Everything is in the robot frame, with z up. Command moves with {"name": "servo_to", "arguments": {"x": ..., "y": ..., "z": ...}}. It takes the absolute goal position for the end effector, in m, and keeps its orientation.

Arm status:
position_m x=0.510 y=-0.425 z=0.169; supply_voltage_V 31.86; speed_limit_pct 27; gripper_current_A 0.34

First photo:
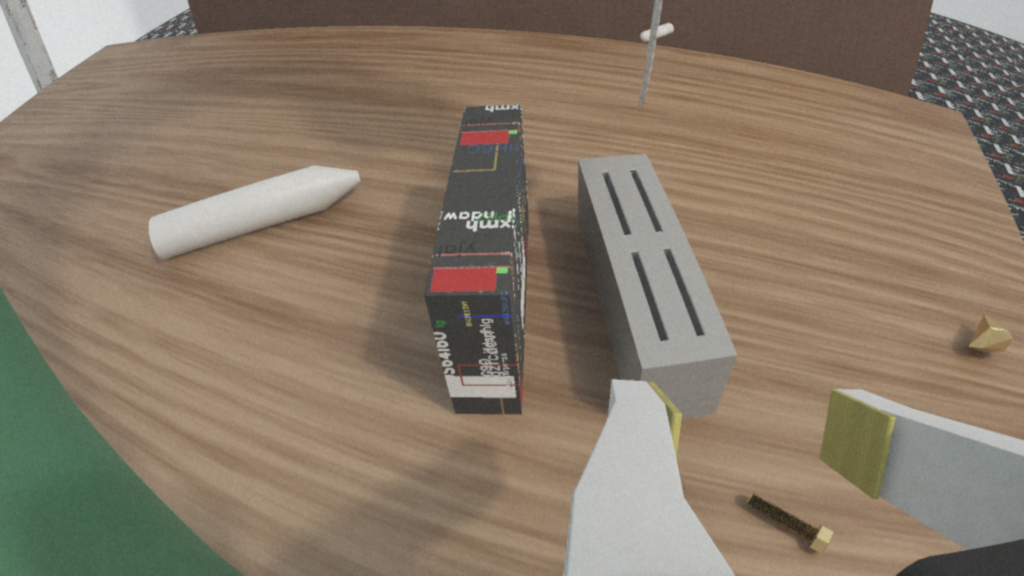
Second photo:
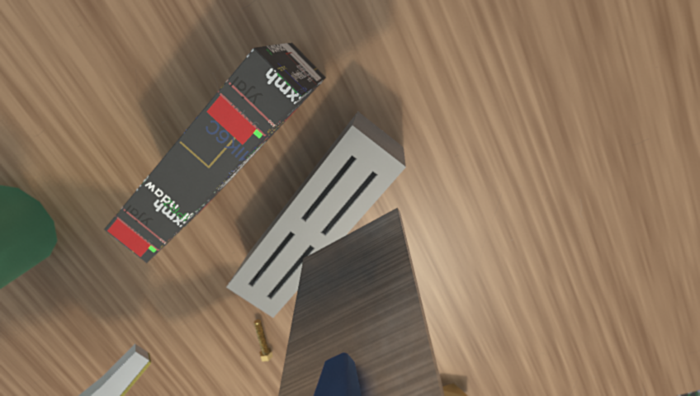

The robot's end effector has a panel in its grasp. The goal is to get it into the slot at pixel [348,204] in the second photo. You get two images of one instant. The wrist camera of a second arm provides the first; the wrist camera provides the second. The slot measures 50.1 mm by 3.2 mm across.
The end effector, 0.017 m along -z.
{"name": "servo_to", "arguments": {"x": 0.510, "y": -0.425, "z": 0.152}}
